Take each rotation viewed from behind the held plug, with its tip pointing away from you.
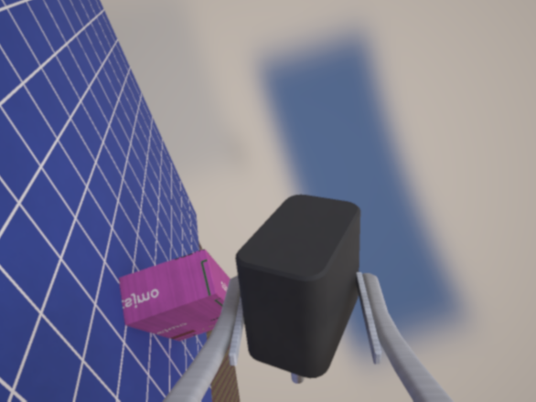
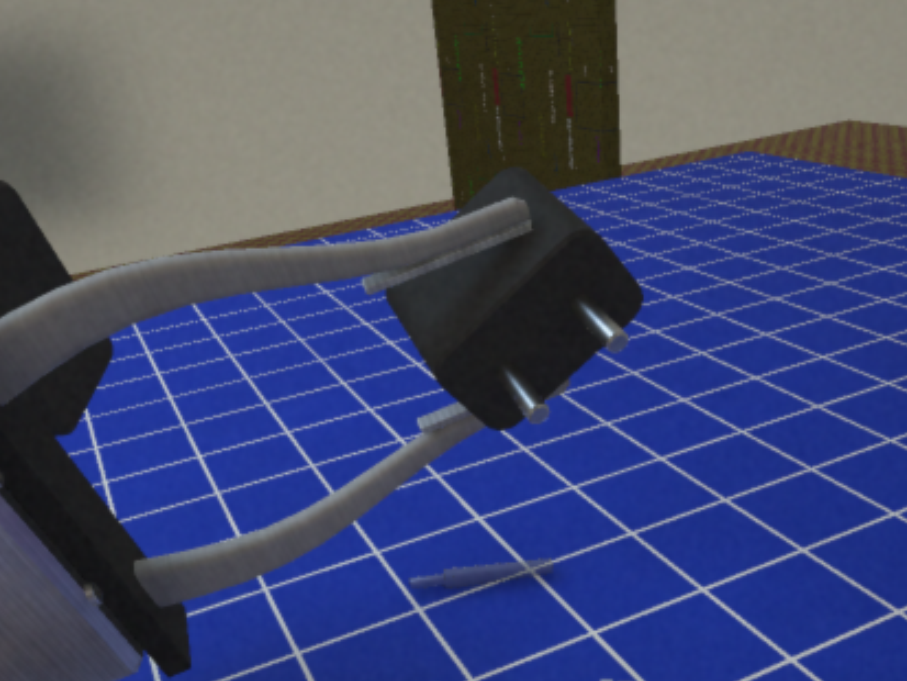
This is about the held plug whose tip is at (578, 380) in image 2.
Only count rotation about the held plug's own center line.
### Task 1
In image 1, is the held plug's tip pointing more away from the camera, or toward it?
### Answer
Away
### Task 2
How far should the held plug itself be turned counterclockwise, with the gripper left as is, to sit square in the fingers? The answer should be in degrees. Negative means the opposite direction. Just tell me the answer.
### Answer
+23.3
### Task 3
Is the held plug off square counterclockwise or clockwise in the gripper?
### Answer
Clockwise
